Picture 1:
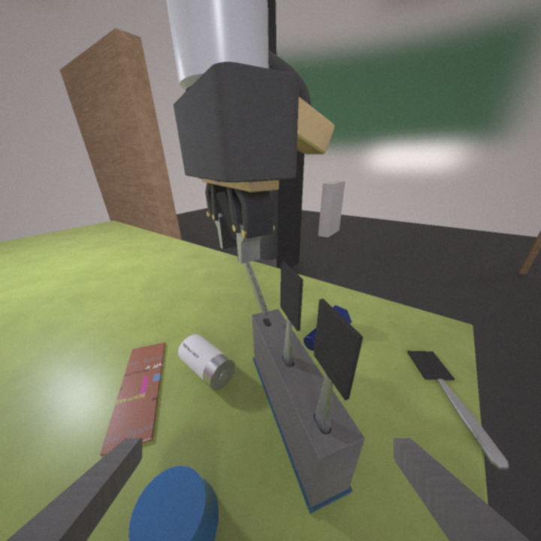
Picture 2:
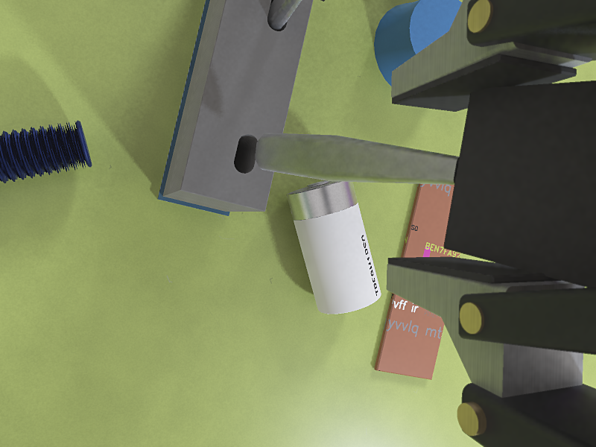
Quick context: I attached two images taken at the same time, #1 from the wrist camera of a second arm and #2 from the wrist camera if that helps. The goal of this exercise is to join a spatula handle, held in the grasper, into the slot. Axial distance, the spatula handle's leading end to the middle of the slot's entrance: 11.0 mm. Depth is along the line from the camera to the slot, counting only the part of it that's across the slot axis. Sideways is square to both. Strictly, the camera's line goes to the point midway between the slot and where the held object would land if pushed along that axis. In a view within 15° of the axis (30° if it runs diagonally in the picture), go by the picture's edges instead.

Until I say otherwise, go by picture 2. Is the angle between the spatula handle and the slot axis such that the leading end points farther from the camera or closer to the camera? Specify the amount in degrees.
Closer, 8 deg

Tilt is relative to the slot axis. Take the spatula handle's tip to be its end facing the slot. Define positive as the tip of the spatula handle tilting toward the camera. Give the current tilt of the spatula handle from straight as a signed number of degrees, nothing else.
8

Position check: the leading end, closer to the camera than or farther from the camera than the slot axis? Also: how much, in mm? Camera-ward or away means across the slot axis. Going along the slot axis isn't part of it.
Farther, 1.4 mm

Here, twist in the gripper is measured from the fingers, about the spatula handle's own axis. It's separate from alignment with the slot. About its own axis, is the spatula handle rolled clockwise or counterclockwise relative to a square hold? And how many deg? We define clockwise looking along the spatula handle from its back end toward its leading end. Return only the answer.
Clockwise, 2 deg

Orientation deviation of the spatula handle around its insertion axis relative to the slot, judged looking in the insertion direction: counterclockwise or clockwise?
counterclockwise

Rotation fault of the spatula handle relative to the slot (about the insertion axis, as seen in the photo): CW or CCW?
CCW

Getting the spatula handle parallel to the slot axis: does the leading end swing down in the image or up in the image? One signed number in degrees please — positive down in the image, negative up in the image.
14
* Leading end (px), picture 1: [265, 313]
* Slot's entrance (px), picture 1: [267, 322]
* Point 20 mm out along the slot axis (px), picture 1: [266, 305]
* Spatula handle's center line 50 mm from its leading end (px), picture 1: [249, 269]
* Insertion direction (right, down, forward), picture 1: [0.02, 0.89, 0.46]
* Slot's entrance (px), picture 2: [246, 153]
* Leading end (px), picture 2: [260, 151]
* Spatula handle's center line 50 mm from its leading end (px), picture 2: [362, 161]
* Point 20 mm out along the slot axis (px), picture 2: [263, 146]
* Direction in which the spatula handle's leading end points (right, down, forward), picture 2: [-0.56, -0.18, 0.81]
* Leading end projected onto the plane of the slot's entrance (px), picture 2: [250, 154]
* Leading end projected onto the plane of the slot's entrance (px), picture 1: [265, 322]
